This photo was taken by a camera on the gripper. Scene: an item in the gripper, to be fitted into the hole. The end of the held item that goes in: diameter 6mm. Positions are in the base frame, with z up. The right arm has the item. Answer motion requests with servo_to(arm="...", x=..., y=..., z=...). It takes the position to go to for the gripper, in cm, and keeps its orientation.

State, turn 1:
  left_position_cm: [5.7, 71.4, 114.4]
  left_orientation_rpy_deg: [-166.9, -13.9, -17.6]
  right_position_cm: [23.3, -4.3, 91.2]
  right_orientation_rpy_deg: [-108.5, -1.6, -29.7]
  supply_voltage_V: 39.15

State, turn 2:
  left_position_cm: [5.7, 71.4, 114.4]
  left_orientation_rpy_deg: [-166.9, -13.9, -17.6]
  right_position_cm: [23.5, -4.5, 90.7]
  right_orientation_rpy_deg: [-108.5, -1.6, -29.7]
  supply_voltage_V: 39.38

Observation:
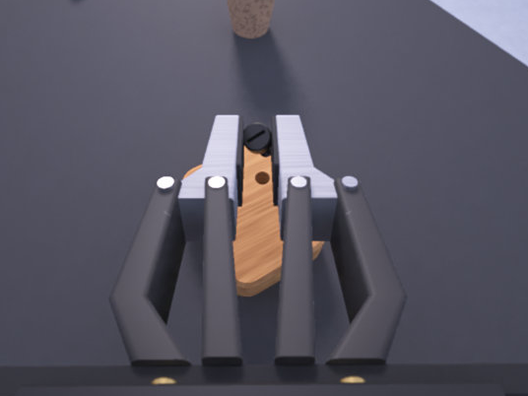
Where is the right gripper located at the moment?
[23.5, -4.5, 90.7]
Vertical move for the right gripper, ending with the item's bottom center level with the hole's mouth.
servo_to(arm="right", x=23.5, y=-4.5, z=88.6)
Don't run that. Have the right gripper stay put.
servo_to(arm="right", x=23.5, y=-4.5, z=90.7)
